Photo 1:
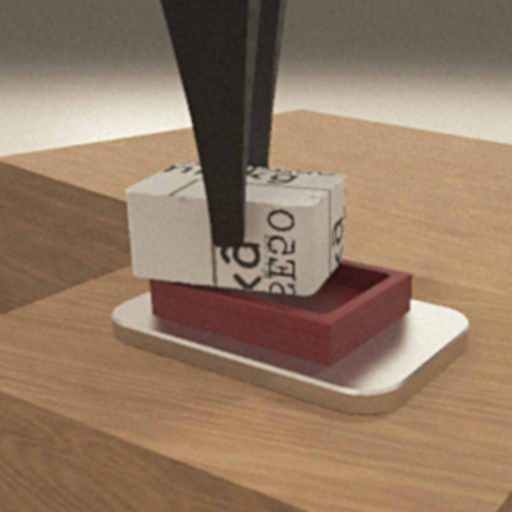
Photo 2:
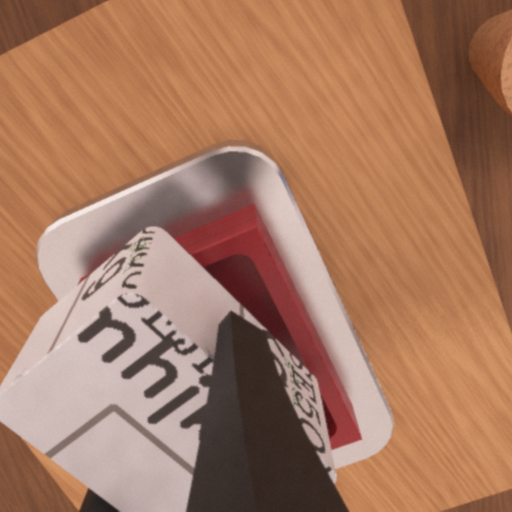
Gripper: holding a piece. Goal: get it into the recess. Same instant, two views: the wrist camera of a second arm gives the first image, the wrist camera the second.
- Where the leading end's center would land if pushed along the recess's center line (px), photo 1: [243, 272]
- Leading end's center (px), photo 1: [242, 265]

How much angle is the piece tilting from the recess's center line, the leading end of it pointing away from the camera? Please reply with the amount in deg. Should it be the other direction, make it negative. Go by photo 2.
0
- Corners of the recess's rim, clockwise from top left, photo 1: [168, 275], [247, 242], [394, 274], [326, 315]
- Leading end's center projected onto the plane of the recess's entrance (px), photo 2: [183, 347]
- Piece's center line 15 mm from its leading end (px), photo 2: [174, 401]
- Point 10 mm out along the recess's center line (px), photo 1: [281, 244]
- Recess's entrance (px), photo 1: [282, 275]
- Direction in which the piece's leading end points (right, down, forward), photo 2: [0.00, -0.36, 0.93]

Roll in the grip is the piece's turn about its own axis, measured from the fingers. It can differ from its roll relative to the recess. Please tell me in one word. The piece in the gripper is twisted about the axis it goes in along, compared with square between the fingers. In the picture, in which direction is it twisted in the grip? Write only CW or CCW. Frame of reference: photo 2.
CW

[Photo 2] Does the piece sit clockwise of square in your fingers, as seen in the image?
Yes
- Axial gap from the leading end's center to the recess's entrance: 2.4 mm
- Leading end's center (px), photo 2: [182, 354]
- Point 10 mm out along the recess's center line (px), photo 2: [221, 407]
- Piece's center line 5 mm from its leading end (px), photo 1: [242, 249]
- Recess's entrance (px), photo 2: [222, 377]

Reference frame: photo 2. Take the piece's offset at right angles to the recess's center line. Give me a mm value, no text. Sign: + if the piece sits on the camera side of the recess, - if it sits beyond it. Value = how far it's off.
7.6

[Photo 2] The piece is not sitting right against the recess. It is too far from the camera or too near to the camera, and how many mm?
Too near to the camera, by 7.6 mm.
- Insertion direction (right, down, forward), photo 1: [-0.02, 0.93, 0.36]

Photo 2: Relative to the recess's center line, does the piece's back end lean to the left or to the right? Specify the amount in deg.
0 deg

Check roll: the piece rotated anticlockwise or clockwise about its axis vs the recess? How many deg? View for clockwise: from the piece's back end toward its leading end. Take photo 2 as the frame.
17 deg anticlockwise

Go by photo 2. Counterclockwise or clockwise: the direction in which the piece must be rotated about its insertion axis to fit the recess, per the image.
clockwise

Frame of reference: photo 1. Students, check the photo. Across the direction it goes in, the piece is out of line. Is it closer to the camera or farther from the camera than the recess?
Farther

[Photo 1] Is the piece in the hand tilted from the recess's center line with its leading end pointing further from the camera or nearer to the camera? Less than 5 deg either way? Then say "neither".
neither

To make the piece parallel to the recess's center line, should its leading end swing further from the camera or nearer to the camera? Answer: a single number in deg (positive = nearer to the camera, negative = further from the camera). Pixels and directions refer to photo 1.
0

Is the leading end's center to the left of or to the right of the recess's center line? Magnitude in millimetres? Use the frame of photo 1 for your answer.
12.1 mm left
